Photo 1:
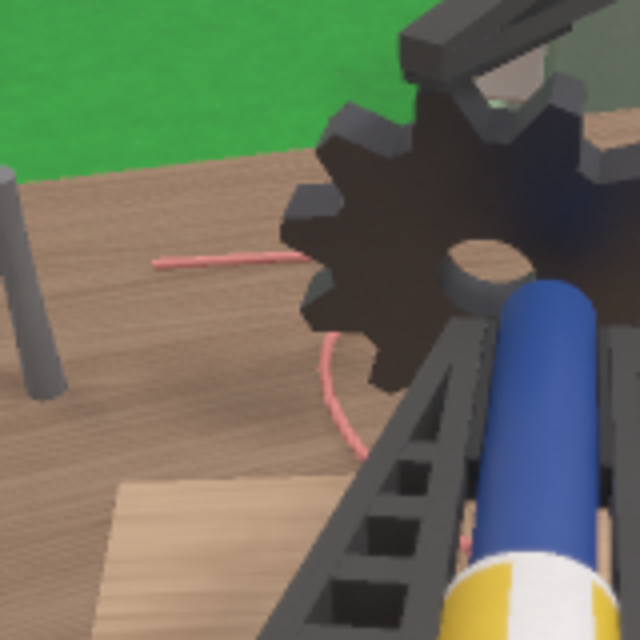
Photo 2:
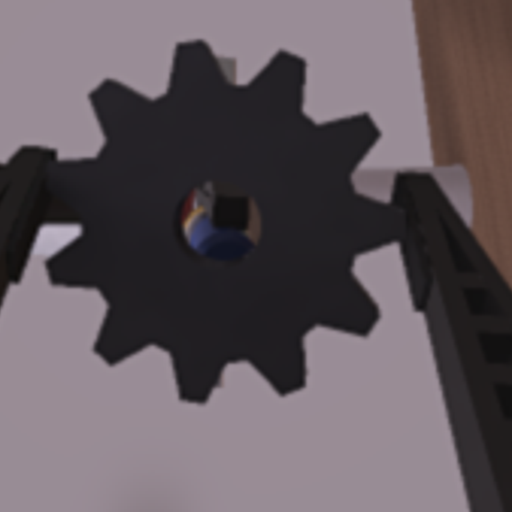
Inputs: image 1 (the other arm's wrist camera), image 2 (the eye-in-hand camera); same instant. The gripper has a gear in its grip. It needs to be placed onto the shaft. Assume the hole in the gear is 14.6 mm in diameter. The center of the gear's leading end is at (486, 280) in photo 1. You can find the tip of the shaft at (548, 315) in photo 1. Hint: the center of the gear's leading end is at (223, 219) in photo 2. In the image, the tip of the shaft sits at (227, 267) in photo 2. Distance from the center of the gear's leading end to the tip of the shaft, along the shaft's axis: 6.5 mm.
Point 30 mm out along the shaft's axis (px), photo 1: (554, 219)
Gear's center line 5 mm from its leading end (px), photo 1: (491, 258)
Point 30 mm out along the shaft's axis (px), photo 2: (236, 292)
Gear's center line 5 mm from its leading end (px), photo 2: (219, 222)
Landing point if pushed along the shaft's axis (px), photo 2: (221, 217)
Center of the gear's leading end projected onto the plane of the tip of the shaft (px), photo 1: (483, 302)
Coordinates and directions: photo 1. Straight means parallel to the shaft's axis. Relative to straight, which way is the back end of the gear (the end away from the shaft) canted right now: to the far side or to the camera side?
Camera side
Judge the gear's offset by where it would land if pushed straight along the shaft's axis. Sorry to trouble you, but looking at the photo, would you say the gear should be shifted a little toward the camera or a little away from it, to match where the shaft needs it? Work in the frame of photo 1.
away
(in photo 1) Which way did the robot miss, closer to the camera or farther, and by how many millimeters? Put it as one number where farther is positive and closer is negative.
-0.9 mm
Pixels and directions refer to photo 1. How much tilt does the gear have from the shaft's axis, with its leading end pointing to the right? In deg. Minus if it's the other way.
-2
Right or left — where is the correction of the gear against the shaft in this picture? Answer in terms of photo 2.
Right
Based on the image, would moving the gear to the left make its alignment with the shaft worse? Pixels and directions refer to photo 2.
Yes
